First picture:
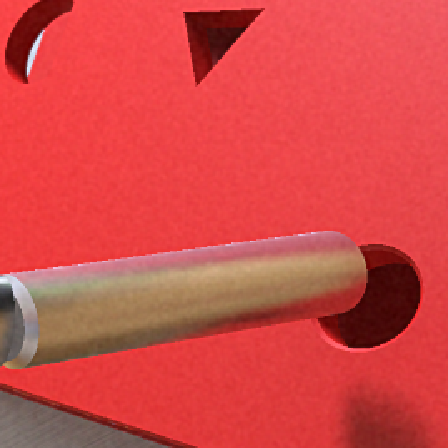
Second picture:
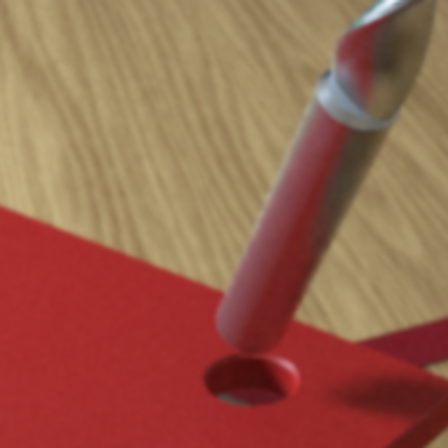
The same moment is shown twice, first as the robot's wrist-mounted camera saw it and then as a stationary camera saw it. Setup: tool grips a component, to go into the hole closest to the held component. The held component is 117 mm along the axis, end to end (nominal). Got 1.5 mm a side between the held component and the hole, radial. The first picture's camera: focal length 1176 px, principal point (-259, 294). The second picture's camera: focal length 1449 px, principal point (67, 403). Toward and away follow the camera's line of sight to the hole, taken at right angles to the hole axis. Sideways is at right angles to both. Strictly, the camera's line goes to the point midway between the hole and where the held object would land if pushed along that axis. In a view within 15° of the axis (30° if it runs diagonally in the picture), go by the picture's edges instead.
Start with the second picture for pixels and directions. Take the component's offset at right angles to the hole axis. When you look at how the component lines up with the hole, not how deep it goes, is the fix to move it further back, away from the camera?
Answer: No
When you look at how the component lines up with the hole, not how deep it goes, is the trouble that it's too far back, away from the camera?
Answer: Yes
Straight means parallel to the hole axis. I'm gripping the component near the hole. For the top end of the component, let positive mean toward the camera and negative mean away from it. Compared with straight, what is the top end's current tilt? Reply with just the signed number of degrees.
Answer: 22.4
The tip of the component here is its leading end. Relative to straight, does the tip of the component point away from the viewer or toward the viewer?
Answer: away
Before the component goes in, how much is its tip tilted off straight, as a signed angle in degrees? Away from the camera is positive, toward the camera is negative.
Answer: +22.4°
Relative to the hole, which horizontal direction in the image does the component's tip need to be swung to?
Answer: Right
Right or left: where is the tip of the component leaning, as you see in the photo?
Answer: left
